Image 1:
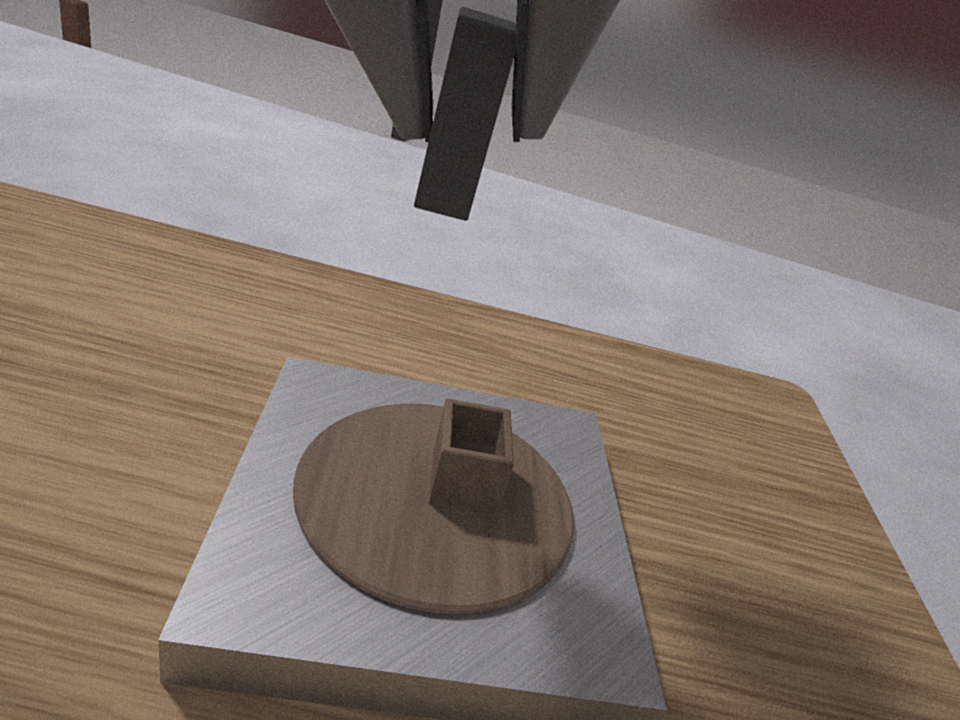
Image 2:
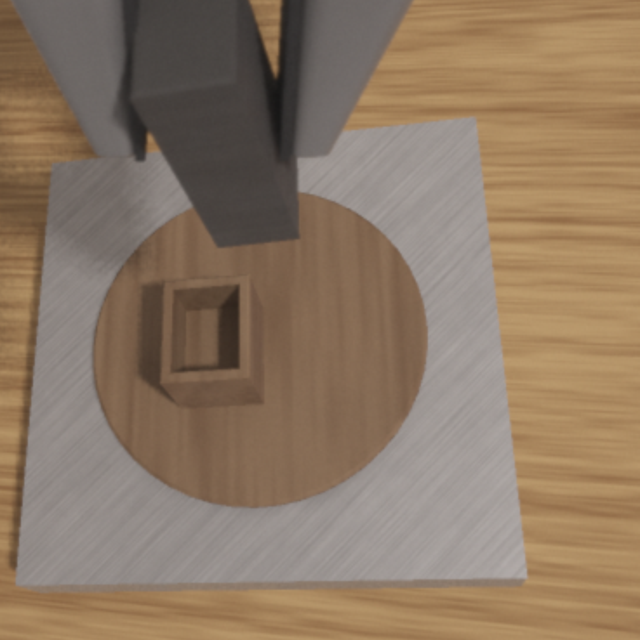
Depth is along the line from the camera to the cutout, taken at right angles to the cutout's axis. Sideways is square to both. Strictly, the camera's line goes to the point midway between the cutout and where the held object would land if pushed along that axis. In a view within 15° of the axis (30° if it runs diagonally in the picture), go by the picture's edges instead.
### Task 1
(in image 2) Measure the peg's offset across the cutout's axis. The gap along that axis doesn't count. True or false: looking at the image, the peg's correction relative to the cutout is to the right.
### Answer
False
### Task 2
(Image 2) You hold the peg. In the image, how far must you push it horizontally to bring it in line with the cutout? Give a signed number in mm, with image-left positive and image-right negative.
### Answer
+15.5 mm
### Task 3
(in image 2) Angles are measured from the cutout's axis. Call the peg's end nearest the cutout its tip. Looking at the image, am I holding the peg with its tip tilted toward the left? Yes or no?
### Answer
No
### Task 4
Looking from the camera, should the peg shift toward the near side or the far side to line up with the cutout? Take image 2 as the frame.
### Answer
Far side
